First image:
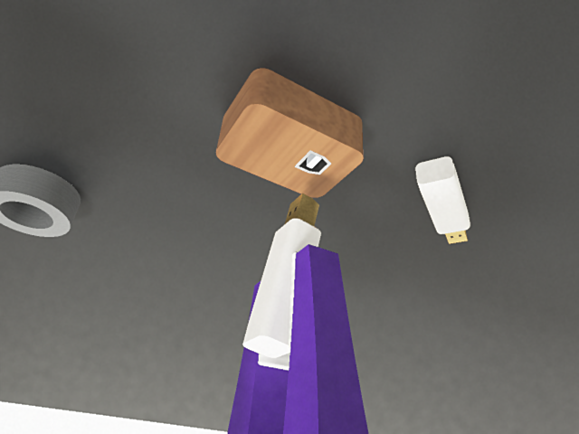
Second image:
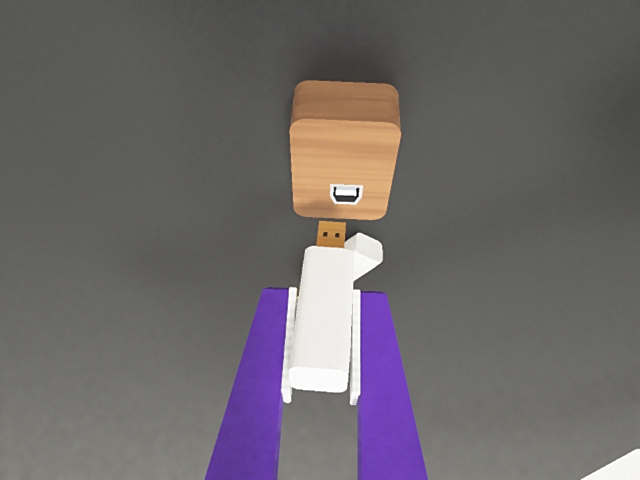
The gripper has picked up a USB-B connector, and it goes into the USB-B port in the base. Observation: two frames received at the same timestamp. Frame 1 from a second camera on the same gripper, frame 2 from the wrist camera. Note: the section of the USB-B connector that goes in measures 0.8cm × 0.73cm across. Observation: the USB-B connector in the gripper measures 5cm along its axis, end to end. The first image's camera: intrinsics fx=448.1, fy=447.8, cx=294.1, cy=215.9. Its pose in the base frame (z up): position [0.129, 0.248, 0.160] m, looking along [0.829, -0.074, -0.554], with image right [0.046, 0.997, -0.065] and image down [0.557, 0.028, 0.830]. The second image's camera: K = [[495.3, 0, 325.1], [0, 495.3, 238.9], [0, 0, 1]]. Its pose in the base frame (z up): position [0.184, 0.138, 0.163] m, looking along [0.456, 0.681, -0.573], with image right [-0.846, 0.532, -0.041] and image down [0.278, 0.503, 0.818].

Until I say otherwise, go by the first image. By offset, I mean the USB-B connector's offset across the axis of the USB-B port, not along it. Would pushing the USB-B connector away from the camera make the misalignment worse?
Yes
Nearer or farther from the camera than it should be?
farther
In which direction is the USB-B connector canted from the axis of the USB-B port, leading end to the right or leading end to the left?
Right
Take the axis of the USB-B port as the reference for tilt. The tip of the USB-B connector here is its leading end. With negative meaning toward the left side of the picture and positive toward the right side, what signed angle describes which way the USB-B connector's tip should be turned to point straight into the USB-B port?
-9°
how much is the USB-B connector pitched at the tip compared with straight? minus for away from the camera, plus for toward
-3°
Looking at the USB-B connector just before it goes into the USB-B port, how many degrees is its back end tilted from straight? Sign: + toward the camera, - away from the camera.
+3°
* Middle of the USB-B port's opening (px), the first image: (314, 163)
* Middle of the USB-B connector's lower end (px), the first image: (305, 203)
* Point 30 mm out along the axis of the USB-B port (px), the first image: (310, 238)
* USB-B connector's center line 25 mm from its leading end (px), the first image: (288, 267)
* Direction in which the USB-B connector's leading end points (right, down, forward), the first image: [0.22, -0.78, 0.58]
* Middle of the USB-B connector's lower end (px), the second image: (332, 229)
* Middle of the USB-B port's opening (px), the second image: (346, 194)
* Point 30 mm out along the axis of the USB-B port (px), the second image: (344, 274)
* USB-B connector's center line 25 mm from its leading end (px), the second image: (326, 294)
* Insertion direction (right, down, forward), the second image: [0.04, -0.82, 0.57]
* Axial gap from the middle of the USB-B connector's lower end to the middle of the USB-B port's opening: 14.2 mm
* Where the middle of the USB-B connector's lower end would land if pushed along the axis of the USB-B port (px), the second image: (333, 194)
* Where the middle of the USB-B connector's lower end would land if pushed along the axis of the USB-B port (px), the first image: (307, 170)
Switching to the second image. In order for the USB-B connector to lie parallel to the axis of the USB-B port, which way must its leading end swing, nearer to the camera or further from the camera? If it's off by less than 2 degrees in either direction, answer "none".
Nearer
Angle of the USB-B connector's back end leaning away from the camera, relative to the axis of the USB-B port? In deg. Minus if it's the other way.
-9
